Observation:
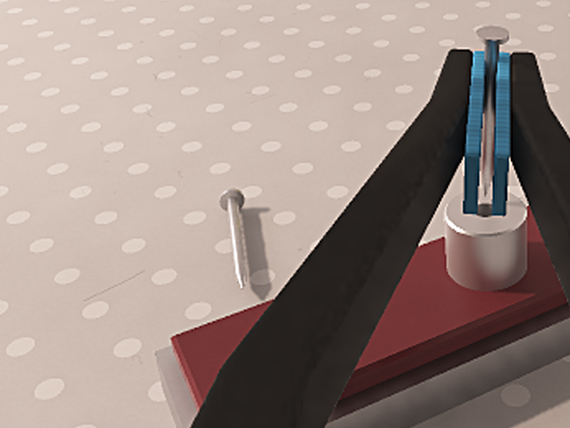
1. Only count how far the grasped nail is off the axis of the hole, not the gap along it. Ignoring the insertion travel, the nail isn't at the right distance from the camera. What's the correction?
Bring it closer to the camera.
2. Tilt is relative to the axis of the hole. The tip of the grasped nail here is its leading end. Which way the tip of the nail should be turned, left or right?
It should be turned to the right.
